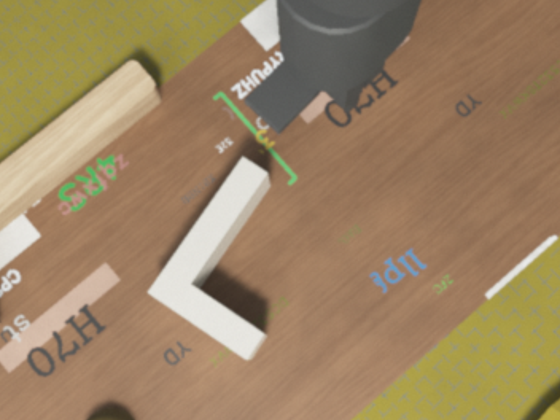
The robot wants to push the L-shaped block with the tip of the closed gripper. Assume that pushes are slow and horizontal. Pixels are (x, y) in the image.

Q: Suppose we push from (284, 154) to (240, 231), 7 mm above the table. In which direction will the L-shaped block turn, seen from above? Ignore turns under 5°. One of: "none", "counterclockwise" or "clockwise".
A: none
